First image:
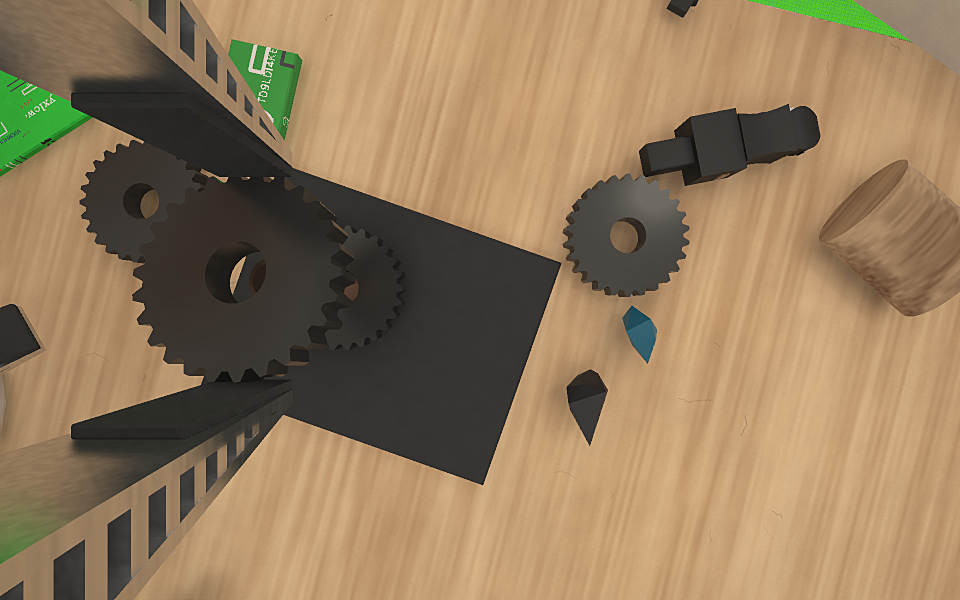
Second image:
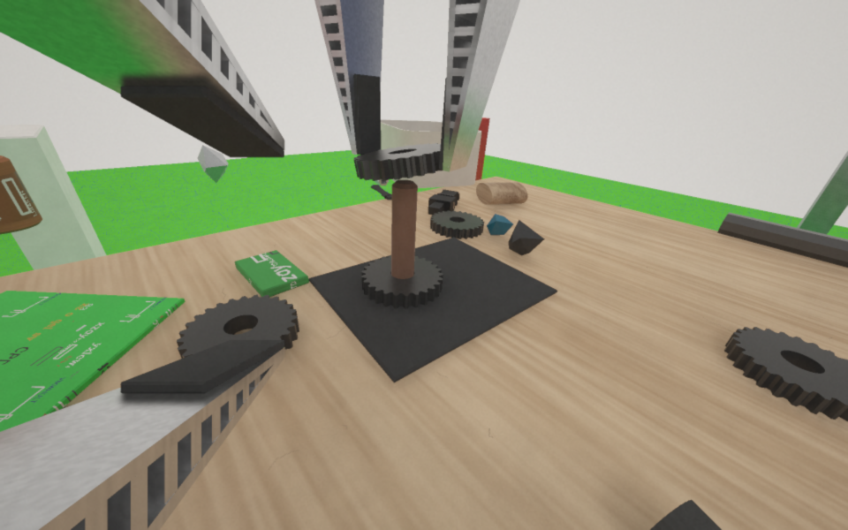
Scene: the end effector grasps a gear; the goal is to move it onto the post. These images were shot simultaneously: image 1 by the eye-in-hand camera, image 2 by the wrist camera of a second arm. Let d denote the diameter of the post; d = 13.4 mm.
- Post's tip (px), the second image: [404, 181]
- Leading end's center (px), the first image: [258, 280]
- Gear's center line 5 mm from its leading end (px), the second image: [403, 158]
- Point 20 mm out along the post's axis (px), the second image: [405, 139]
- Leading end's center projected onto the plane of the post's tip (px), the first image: [270, 281]
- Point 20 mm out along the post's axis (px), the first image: [223, 277]

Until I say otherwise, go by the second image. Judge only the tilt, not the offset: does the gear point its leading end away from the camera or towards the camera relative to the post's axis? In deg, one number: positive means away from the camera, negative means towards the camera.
-2

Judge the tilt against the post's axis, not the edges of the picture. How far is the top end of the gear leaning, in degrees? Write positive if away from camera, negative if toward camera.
+2°
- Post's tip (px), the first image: [270, 281]
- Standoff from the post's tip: 6.2 mm
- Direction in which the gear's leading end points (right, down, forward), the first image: [0.07, 0.16, 0.98]
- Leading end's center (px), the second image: [405, 169]
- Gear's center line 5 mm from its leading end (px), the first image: [245, 275]
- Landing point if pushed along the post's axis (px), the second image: [404, 181]

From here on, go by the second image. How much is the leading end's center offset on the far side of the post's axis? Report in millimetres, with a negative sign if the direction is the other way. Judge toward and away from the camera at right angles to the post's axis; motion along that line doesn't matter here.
0.1

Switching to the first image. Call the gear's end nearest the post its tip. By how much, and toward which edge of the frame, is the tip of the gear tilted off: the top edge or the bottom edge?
9° toward the bottom edge
